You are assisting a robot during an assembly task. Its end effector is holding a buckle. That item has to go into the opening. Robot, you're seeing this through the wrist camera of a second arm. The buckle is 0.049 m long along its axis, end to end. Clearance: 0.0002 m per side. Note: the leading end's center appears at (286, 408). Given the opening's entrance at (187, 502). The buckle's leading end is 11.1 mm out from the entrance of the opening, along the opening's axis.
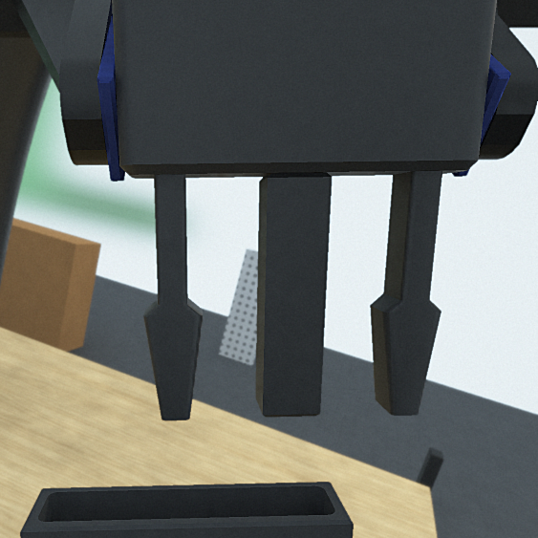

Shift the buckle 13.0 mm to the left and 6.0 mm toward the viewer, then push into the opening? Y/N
Yes. It's already straight, so go ahead.
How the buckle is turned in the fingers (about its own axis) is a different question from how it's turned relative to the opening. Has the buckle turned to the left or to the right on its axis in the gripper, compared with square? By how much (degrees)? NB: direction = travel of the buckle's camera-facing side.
0 deg
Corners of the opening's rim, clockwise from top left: (49, 492), (322, 485), (337, 514), (35, 521)
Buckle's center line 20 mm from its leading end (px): (291, 258)
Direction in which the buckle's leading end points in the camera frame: [0.01, 0.97, 0.25]
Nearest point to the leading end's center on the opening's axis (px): (185, 424)
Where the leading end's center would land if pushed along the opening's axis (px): (283, 483)
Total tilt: 0 deg
